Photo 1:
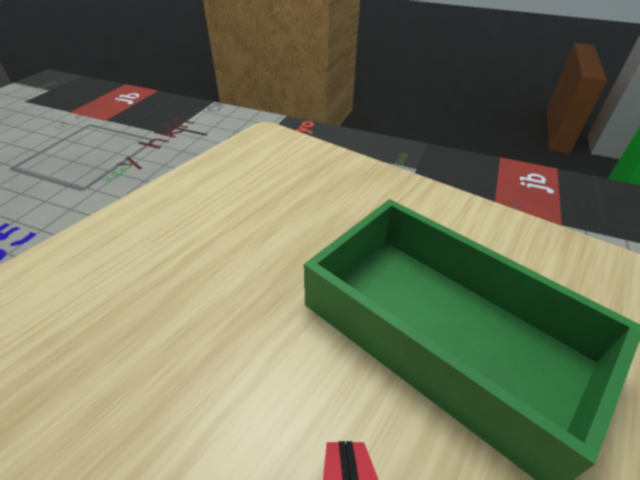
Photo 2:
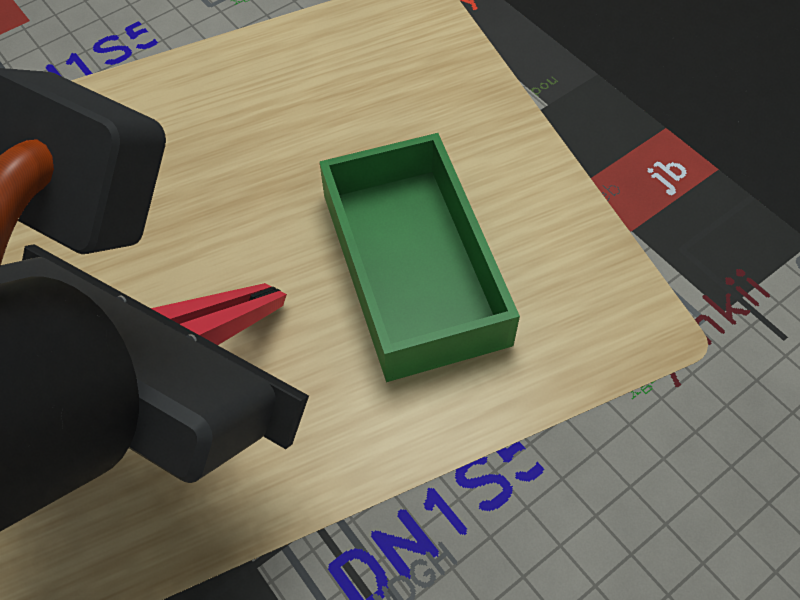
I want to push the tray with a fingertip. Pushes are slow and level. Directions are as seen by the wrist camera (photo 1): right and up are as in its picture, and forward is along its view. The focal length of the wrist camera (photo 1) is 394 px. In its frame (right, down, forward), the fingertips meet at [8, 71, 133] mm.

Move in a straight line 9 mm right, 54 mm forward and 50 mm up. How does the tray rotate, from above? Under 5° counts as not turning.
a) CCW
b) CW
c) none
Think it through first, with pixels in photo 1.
The push goes from [345, 449] to [356, 284].
In photo 1, it goes mostly up.
The center of mass is at [451, 320]. Projected to the push's height, it's at [449, 324].
The push's line passes left of the center of mass.
Pushing up, left of the center of mass, turns it clockwise.
Answer: b
